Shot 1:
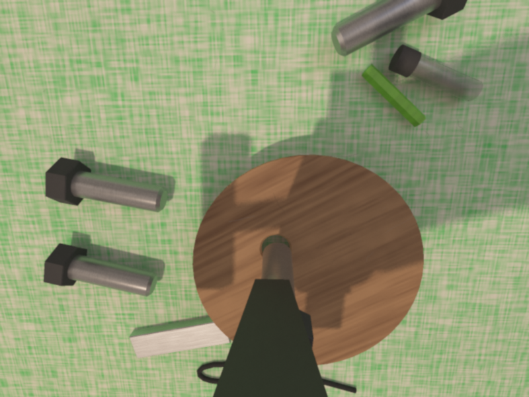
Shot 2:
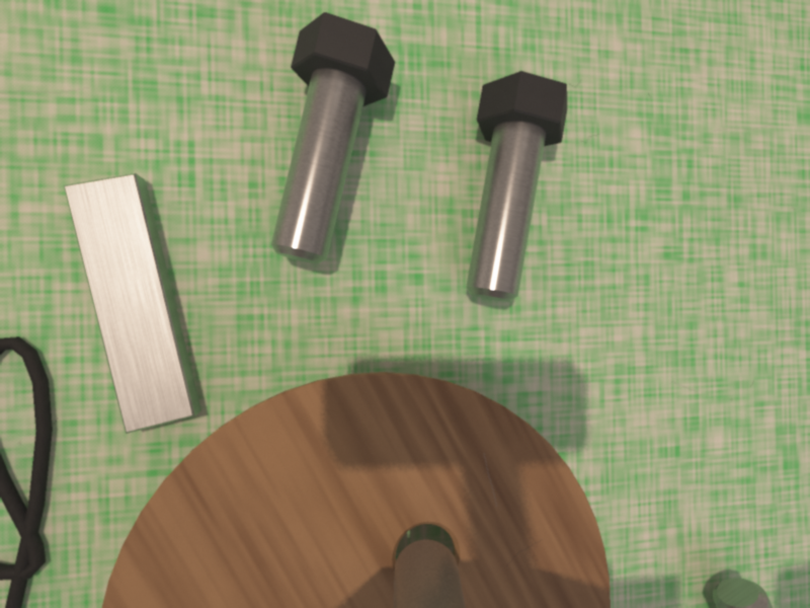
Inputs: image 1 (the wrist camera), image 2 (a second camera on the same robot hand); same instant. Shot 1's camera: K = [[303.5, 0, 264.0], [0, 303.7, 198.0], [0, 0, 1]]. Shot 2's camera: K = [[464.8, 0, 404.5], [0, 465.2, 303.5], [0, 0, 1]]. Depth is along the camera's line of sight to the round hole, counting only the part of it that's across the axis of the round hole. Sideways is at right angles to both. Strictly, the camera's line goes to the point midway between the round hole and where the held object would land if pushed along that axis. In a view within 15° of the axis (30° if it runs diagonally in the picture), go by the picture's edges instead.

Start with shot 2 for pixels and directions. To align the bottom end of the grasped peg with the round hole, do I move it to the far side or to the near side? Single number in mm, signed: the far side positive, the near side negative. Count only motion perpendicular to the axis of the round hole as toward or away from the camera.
-0.5

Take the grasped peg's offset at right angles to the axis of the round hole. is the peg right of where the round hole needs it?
no

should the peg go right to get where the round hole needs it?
yes

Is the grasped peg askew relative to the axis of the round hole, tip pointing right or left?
Right

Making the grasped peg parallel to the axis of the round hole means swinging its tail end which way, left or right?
Right
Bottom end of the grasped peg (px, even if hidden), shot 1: (277, 252)
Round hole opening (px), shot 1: (275, 248)
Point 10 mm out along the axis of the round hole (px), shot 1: (275, 256)
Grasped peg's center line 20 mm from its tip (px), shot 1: (277, 275)
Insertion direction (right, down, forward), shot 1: [0.04, -0.25, 0.97]
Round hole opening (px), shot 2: (426, 556)
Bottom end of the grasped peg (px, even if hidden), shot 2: (425, 567)
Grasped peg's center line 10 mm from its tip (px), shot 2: (427, 591)
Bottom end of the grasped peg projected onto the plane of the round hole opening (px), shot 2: (423, 560)
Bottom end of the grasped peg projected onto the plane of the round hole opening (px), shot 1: (277, 250)
